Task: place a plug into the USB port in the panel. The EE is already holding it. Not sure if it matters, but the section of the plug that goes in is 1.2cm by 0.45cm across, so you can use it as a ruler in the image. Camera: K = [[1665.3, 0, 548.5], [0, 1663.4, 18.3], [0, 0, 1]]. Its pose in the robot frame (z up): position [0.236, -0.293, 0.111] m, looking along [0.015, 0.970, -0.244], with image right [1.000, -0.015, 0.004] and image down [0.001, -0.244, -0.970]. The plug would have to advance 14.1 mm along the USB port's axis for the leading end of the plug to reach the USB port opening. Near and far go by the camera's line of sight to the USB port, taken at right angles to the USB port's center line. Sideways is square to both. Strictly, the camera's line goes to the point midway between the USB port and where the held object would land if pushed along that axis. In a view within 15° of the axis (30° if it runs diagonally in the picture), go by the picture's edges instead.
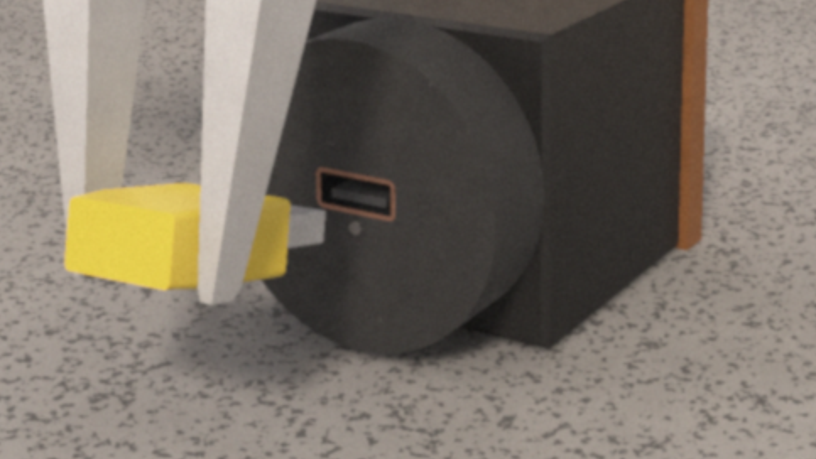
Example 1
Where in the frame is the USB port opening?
(355, 193)
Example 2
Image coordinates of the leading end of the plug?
(290, 221)
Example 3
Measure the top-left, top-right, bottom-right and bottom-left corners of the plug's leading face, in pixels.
(257, 199), (326, 210), (324, 243), (255, 231)
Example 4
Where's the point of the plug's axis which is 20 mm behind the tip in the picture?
(193, 233)
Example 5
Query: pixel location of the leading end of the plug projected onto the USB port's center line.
(297, 224)
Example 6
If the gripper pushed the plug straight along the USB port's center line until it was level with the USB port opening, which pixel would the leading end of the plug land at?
(349, 190)
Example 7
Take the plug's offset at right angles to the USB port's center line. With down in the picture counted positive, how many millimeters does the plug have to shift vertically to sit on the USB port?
0.9 mm
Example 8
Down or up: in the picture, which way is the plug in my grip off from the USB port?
up
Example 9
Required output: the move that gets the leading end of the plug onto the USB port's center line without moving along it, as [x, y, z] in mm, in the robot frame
[1.0, -0.5, -0.3]
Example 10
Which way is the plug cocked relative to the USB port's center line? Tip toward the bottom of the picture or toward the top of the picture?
down
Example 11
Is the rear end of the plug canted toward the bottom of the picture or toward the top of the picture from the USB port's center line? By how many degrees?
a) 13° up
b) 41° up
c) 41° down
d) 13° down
a
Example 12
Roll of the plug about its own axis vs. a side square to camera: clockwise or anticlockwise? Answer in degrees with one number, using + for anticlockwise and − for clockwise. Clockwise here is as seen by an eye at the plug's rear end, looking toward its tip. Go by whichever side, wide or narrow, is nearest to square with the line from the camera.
-13
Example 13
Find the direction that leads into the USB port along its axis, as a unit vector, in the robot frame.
[0.48, 0.87, 0.00]
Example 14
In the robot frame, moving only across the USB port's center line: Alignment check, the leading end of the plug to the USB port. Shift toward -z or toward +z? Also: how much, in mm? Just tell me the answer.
0.3 mm -z
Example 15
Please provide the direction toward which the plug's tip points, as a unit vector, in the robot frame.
[0.50, 0.83, -0.24]
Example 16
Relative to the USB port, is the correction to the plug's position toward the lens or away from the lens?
Toward the lens
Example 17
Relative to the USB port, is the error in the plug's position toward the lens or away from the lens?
Away from the lens
